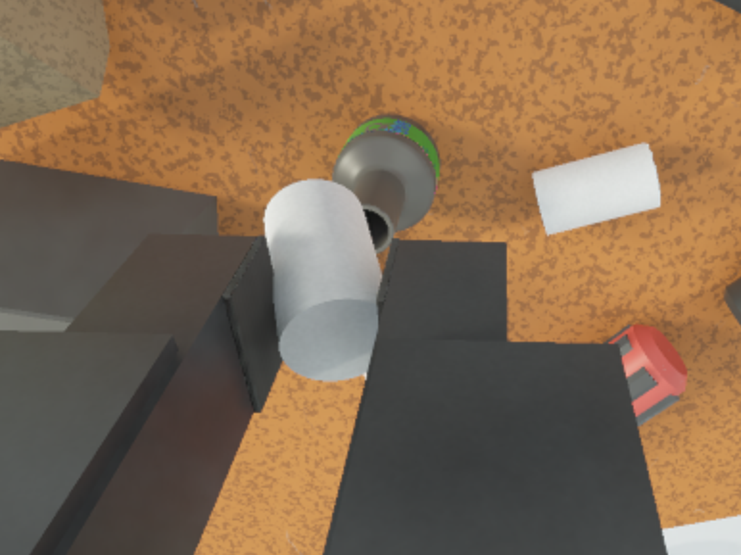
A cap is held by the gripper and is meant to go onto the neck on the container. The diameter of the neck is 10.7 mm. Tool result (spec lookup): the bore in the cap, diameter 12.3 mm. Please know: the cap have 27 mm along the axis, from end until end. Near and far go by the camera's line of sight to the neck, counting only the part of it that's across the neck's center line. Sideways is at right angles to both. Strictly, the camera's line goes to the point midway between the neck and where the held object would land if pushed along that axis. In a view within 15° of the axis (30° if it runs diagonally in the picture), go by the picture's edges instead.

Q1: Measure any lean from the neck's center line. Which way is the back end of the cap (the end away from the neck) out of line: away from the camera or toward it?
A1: Away from the camera

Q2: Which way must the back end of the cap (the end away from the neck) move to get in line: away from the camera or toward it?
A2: Toward it

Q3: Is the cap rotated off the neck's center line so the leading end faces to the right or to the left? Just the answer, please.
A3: left

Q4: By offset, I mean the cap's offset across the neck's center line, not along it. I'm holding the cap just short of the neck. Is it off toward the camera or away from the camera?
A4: It's off toward the camera.

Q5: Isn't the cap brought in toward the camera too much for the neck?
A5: Yes

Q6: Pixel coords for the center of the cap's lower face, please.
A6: (315, 220)

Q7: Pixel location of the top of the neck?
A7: (366, 230)

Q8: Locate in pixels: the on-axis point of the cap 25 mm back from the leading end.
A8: (338, 331)

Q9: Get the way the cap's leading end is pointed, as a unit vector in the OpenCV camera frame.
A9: [-0.30, -0.69, 0.65]

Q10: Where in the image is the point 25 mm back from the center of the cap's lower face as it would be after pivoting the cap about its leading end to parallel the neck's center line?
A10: (268, 303)

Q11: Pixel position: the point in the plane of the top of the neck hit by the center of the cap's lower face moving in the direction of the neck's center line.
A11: (341, 173)

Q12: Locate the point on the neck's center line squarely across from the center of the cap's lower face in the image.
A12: (345, 283)
